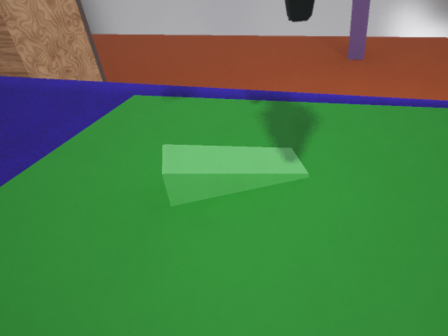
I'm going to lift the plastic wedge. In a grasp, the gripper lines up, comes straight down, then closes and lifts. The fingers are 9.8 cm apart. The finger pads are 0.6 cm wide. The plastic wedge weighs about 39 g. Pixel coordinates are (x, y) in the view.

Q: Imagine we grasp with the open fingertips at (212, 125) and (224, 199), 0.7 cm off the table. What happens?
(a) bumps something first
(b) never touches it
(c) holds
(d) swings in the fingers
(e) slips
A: c
